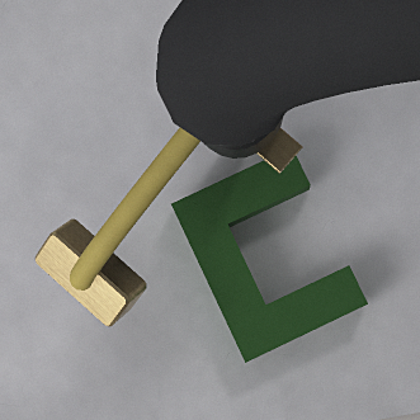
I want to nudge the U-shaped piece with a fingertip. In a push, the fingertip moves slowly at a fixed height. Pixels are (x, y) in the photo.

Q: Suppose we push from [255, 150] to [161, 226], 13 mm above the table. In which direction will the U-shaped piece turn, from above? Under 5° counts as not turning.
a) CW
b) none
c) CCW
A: c
